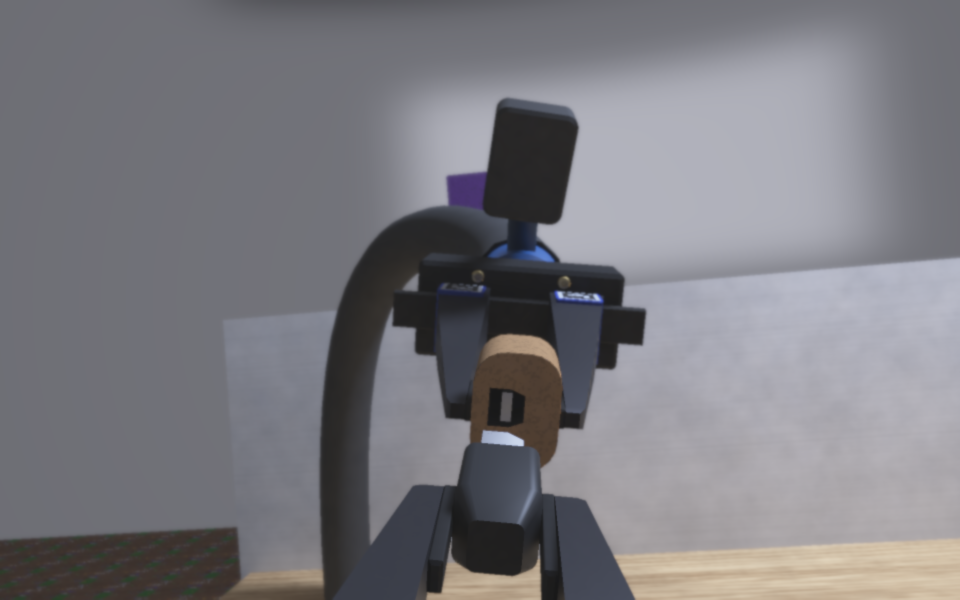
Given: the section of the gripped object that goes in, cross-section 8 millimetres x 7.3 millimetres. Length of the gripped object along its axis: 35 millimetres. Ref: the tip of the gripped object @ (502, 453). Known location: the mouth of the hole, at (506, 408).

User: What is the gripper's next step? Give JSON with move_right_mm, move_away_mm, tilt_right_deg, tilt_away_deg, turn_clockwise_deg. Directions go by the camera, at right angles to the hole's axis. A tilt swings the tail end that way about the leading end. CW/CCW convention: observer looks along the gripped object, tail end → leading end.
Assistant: {"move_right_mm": 0.2, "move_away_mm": -0.1, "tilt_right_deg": 0, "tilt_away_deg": 0, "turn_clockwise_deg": 0}

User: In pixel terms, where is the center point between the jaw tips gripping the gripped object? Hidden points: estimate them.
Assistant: (498, 502)

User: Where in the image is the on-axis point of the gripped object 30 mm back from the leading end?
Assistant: (496, 530)

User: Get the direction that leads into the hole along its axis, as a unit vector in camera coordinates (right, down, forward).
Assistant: [0.06, -0.16, 0.99]

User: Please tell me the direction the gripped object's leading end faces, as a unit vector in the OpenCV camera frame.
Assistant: [0.06, -0.16, 0.99]

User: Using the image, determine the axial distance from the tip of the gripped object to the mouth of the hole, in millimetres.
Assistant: 26 mm

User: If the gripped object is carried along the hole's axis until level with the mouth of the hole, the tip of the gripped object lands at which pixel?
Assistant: (505, 408)

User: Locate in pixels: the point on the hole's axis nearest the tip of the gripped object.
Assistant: (503, 452)

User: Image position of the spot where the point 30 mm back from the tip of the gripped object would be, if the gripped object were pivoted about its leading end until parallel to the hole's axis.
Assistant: (496, 530)

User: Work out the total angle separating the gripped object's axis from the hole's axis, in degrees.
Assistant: 0 degrees
